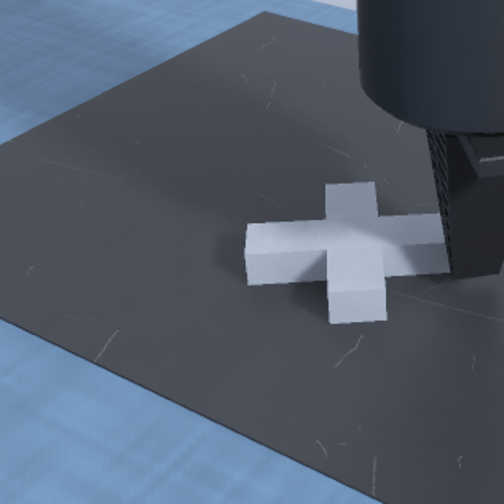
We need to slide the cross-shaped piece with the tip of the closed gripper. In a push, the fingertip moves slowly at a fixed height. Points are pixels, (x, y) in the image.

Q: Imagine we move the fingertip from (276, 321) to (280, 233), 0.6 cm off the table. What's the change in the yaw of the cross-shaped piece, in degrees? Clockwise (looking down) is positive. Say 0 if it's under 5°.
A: 36
